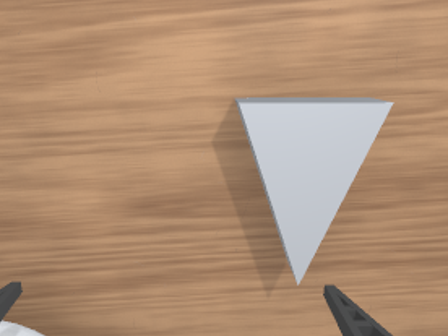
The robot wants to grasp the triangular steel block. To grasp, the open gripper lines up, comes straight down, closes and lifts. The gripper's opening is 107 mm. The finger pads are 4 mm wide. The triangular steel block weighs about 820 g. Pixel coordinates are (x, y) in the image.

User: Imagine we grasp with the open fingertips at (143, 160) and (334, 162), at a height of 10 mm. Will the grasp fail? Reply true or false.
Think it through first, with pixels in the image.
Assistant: Way in: a finger hits the triangular steel block at (346, 166).
Answer: true
